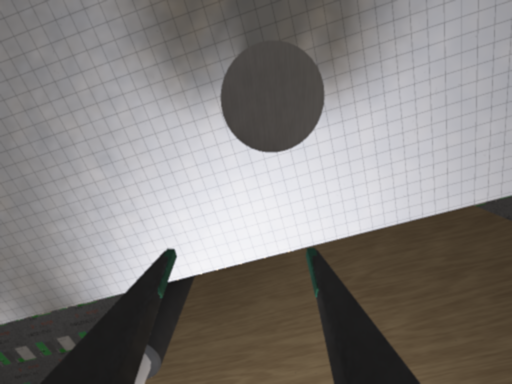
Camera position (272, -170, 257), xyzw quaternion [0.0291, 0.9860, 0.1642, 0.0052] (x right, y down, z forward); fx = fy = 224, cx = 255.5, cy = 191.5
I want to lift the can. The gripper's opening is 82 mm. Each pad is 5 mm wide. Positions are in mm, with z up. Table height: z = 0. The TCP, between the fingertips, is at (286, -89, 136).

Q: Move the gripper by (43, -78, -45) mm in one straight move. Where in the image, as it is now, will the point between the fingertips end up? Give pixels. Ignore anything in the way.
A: (176, 124)

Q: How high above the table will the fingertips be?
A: 90 mm

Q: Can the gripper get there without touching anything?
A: No.

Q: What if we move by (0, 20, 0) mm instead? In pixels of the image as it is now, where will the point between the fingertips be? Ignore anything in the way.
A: (243, 278)

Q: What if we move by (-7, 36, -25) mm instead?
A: (255, 272)

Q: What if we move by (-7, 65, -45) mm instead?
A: (257, 283)

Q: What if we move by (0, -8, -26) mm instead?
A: (242, 222)
